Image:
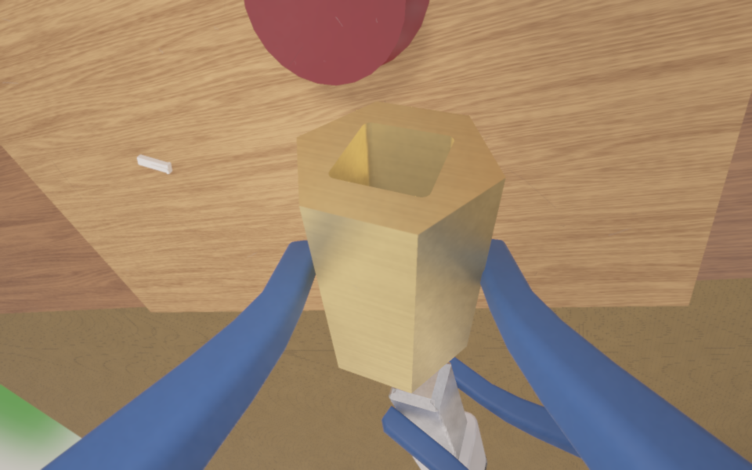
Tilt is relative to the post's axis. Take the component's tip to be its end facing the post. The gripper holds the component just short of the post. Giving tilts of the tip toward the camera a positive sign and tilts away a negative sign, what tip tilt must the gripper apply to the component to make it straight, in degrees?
+4.0°
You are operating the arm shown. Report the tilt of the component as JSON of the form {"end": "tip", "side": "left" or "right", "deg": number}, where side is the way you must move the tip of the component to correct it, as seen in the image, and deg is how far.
{"end": "tip", "side": "right", "deg": 11.4}
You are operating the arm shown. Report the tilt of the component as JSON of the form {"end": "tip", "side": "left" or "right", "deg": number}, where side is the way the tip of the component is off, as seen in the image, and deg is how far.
{"end": "tip", "side": "left", "deg": 11.4}
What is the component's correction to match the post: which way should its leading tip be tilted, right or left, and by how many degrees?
Right, 11.4 degrees
